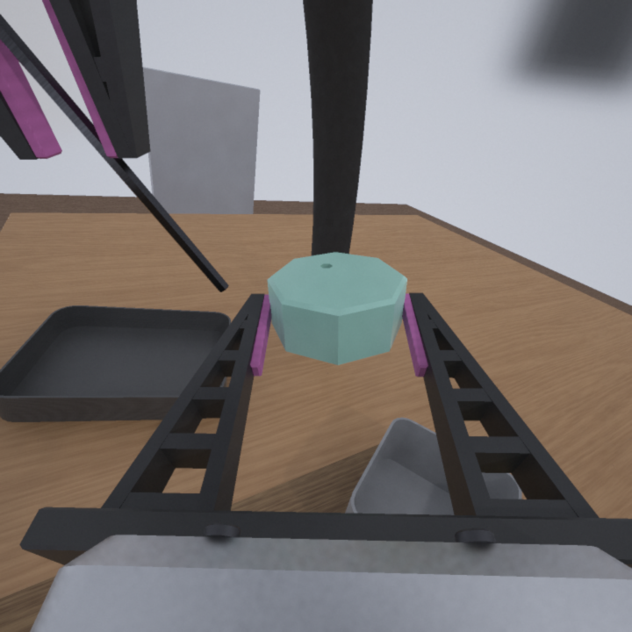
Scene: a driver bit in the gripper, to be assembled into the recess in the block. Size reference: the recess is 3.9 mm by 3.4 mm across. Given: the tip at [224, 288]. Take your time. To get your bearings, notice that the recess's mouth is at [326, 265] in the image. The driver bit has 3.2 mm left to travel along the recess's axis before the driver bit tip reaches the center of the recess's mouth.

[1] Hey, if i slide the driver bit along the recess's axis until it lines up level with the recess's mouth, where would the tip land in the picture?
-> [226, 300]
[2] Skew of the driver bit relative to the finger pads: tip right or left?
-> Right
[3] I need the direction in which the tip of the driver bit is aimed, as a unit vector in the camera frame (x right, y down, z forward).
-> [0.51, 0.71, 0.49]
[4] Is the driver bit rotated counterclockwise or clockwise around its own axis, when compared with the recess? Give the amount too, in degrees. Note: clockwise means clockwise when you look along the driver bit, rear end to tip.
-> Can't tell exactly from this view: probably between 18° clockwise and 19° counterclockwise. I'd look again from closer, or from another side.
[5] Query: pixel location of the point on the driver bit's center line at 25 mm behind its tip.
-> [149, 201]
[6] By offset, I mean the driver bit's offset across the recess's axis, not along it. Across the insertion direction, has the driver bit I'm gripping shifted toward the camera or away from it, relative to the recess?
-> It has shifted toward the camera.
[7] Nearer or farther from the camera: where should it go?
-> farther
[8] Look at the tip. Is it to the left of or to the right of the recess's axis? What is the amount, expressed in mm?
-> 28.2 mm left
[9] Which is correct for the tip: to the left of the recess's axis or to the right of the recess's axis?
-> Left
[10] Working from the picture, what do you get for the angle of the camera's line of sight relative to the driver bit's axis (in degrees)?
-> 73
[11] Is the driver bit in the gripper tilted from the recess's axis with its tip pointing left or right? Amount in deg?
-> 29° right
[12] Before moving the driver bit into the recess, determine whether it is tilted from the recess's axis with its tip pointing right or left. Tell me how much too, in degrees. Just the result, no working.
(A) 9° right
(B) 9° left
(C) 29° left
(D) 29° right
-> D
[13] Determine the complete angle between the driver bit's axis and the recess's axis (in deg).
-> 29
